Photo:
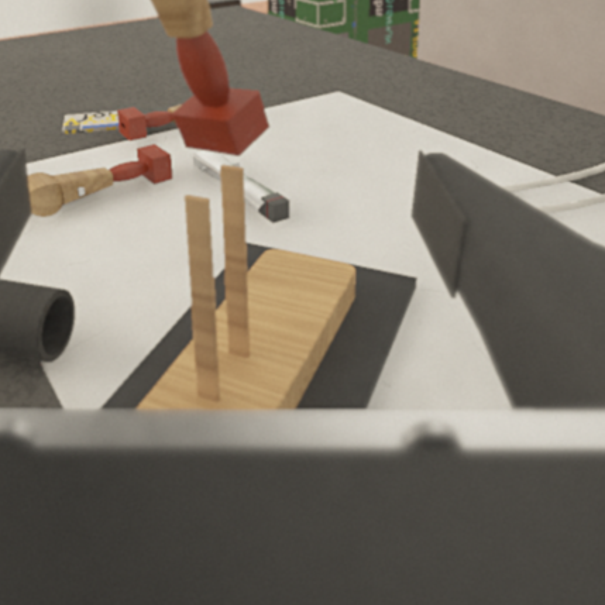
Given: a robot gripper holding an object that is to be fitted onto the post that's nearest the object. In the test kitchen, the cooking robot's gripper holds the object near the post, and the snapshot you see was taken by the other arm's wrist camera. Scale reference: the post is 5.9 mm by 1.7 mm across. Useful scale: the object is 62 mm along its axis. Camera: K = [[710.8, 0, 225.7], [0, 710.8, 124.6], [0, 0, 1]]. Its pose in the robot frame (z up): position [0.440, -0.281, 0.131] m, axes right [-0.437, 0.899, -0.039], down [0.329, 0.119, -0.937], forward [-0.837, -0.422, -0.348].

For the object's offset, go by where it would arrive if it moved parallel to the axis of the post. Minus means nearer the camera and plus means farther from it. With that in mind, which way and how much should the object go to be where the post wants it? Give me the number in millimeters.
+1.9 mm
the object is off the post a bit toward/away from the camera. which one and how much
toward, 1.9 mm
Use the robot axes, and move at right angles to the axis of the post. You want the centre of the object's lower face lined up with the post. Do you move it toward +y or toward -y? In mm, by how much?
-y, 0.2 mm
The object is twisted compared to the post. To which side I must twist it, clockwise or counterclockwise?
Counterclockwise
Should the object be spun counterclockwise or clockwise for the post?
Counterclockwise
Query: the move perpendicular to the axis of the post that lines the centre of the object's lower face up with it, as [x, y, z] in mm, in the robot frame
[-2.0, -0.2, 0.0]
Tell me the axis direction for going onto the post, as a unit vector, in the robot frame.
[0.00, 0.00, -1.00]
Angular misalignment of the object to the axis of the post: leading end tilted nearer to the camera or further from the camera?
further
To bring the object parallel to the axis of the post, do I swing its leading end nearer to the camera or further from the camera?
nearer
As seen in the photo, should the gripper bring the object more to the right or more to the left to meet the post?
It should bring it more to the right.
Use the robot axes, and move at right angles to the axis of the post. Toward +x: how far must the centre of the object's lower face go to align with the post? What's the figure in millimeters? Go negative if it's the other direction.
-2.0
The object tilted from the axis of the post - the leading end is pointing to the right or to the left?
right
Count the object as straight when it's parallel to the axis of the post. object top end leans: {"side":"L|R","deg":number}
{"side":"L","deg":15}
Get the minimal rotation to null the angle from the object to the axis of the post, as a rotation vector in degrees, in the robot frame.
[-10, -14, 0]
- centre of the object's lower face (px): (227, 137)
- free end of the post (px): (231, 167)
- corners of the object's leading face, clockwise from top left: (183, 148), (216, 119), (272, 126), (239, 157)
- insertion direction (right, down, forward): [0.04, 0.94, 0.35]
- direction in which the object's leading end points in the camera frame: [0.29, 0.84, 0.46]
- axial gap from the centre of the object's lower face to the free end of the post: 8.1 mm
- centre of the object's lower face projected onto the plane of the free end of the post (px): (228, 170)
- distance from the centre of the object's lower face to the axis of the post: 2.0 mm
